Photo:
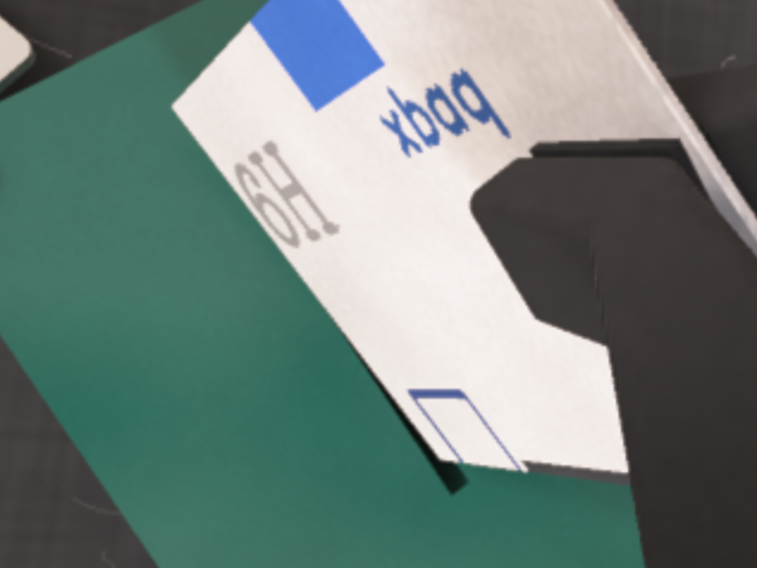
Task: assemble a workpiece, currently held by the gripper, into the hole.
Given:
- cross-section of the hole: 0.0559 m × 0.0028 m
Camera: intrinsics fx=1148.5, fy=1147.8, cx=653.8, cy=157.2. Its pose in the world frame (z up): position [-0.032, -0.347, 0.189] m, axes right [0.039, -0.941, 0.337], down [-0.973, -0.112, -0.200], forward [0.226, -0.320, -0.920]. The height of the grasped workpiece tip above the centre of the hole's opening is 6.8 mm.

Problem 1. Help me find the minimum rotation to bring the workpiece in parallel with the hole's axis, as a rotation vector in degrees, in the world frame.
[-13, 0, 0]

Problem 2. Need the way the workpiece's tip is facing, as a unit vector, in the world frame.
[0.01, 0.22, -0.98]

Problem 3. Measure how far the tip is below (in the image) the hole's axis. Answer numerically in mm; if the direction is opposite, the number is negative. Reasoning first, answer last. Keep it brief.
Tip at [313, 287], hole at [339, 308]
Gap along the axis ≈ 6.8 mm
Pushed straight in, it lands at [310, 292]
Its miss has a component of 15.2 px toward the top of the picture
Scale that way ≈ 7.88 px/mm
Offset = 15.2 / 7.88 = 1.9 mm
Answer: -1.9

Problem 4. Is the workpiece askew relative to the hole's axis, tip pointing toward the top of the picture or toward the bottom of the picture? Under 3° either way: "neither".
neither

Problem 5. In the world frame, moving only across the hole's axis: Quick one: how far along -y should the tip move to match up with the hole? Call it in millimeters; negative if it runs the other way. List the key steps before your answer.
Move right ≈ 3.6 mm, along [0.04, -1.00, 0.00]
Move toward the bottom of the picture ≈ 1.9 mm, along [-1.00, -0.04, 0.00]
y: 3.6 × -1.0 + 1.9 × -0.04 = -3.7 mm
Answer: +3.7

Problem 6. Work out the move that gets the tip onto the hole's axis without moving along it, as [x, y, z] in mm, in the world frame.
[-1.8, -3.7, 0.0]

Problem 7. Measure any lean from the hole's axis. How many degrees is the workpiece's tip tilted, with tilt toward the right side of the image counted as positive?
-13°

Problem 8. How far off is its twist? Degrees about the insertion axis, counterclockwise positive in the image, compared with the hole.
+5

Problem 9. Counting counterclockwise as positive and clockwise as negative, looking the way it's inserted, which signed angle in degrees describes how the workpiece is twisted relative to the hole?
5°

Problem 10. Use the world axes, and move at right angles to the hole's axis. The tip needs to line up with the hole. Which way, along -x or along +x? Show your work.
Move right ≈ 3.6 mm, along [0.04, -1.00, 0.00]
Move toward the bottom of the picture ≈ 1.9 mm, along [-1.00, -0.04, 0.00]
x: 3.6 × 0.04 + 1.9 × -1.0 = -1.8 mm
Answer: -x
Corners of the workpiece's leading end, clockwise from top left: [178, 116], [185, 112], [439, 445], [433, 450]
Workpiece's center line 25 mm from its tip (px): [383, 270]
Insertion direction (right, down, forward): [-0.34, 0.20, 0.92]
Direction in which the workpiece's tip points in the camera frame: [-0.53, 0.17, 0.83]
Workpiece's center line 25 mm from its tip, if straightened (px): [329, 263]
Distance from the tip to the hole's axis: 4.1 mm
